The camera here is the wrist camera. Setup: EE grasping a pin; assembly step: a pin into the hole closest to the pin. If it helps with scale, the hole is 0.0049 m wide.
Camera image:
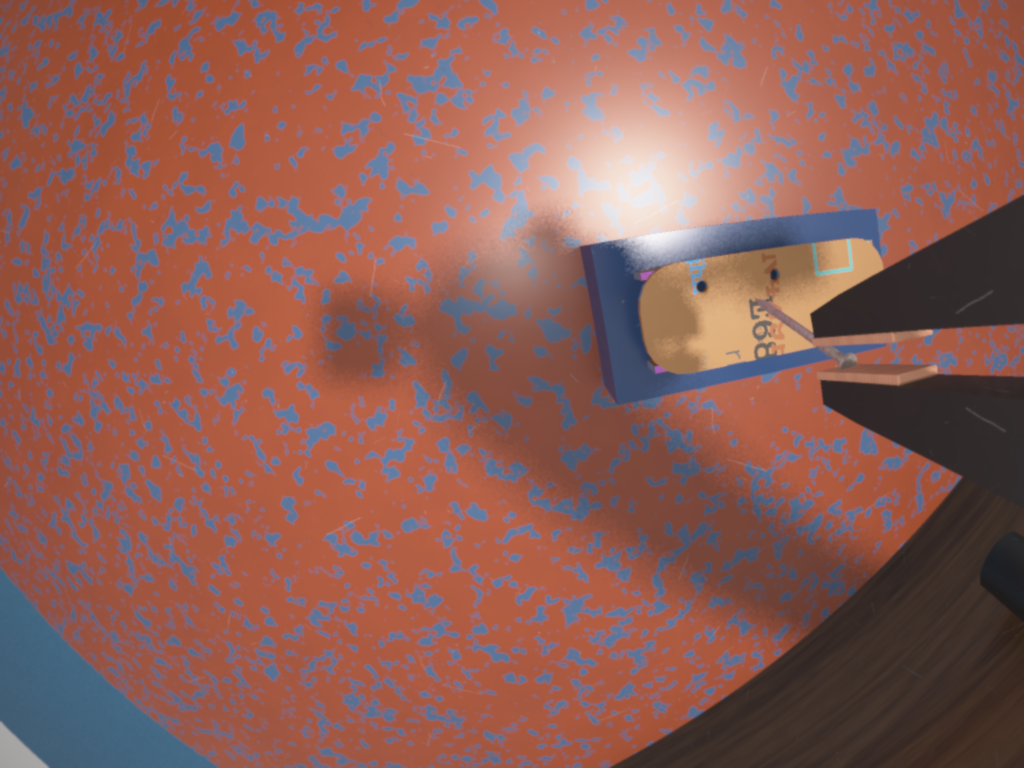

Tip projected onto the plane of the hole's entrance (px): (710, 289)
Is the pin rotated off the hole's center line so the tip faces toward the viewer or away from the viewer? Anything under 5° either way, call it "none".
Toward
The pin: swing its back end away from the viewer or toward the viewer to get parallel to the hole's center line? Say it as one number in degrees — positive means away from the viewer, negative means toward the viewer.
-14.0
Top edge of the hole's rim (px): (703, 280)
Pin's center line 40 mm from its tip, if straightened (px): (820, 313)
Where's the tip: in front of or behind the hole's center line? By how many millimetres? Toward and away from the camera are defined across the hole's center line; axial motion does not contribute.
Behind, 4 mm
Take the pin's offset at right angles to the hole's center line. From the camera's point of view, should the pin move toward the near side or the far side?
Toward the near side.
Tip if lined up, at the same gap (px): (746, 295)
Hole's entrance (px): (702, 286)
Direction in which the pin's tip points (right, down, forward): [-0.19, -0.50, 0.84]
